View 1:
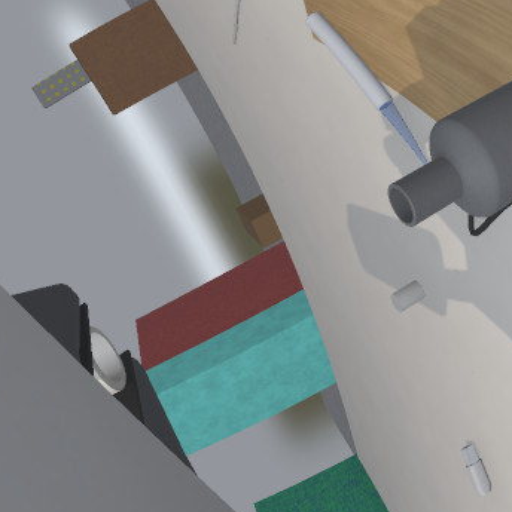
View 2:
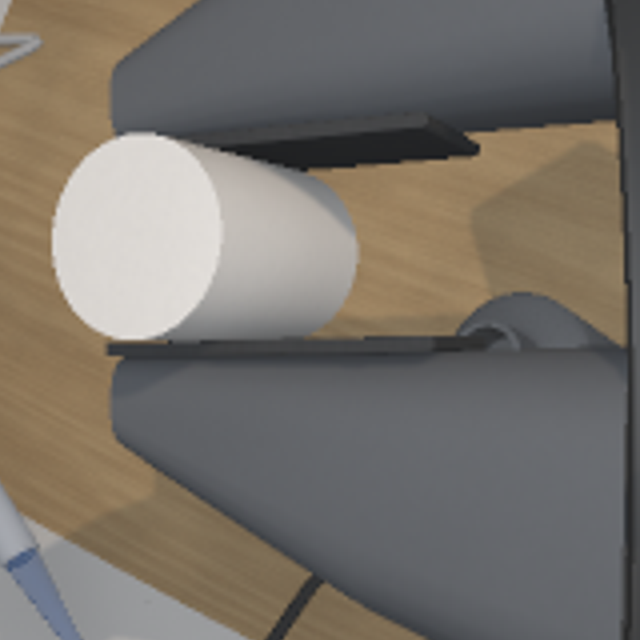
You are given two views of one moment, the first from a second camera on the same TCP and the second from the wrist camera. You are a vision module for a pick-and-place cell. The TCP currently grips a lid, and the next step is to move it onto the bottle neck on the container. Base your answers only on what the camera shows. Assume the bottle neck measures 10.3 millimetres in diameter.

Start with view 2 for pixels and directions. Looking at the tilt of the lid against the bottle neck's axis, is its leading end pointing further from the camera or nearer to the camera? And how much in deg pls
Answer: nearer, 2°
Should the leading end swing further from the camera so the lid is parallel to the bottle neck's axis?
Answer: yes
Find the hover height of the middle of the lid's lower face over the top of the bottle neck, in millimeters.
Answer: 72.6 mm
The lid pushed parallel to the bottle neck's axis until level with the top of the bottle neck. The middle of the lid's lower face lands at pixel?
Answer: (486, 344)
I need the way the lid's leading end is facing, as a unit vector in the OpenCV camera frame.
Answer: [0.59, 0.12, 0.80]
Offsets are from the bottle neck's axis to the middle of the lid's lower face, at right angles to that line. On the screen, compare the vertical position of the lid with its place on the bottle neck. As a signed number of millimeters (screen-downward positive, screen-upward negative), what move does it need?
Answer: +1.5 mm
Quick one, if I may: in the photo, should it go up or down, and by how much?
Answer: Down, 1.5 mm
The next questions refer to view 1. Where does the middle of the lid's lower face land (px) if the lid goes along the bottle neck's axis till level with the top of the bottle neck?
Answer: (399, 199)
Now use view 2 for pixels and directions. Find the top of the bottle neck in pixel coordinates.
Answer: (486, 355)
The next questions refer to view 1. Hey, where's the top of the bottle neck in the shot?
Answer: (401, 205)
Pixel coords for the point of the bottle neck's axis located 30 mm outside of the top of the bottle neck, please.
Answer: (288, 269)
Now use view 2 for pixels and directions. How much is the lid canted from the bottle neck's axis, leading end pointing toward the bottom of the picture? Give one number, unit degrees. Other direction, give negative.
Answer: -8
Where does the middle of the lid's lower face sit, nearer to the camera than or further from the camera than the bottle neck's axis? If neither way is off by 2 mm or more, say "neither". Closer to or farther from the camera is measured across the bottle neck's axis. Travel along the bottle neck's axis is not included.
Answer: neither
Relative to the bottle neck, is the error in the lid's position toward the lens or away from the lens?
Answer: Away from the lens
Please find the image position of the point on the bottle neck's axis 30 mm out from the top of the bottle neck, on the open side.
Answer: (423, 330)
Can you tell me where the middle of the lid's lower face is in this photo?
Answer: (281, 255)
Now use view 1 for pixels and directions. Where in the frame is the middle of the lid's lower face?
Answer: (106, 357)
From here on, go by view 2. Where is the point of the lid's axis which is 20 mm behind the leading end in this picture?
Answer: (155, 239)
